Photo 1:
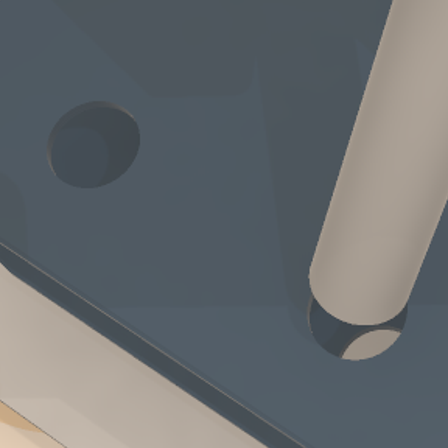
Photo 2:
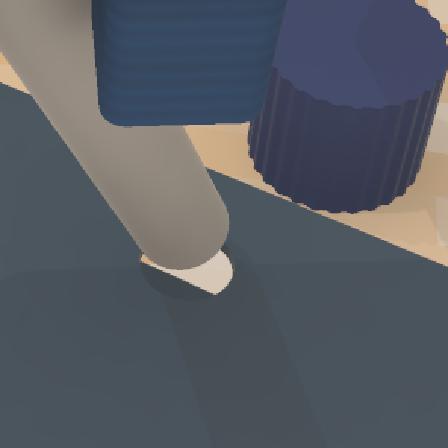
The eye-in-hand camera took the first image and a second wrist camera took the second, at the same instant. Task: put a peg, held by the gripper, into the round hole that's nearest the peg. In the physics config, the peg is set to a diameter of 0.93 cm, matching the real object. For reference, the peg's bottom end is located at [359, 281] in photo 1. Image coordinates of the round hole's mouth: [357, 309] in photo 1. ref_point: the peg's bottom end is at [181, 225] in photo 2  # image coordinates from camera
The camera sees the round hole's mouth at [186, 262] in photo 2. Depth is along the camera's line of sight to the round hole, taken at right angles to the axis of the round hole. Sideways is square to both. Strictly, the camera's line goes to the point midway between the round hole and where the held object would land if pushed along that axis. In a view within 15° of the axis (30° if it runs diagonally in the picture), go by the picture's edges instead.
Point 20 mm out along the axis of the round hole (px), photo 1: [328, 237]
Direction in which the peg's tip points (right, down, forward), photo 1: [-0.24, 0.69, 0.68]
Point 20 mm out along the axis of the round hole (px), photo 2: [201, 130]
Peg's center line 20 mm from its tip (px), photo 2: [133, 147]
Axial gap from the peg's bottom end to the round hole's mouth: 7 mm
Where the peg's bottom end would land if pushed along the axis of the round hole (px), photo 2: [176, 267]
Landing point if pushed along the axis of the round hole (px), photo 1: [368, 303]
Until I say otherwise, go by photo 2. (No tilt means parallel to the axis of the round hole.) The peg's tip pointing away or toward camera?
away
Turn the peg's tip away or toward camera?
toward
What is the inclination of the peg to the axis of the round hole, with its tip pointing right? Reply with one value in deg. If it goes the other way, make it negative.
13.7
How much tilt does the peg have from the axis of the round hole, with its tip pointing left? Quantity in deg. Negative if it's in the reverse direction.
-13.7
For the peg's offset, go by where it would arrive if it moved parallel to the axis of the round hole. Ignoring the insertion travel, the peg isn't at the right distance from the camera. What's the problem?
It's too close to the camera.
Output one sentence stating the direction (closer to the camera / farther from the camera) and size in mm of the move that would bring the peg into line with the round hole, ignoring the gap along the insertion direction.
Move it 1 mm farther from the camera.
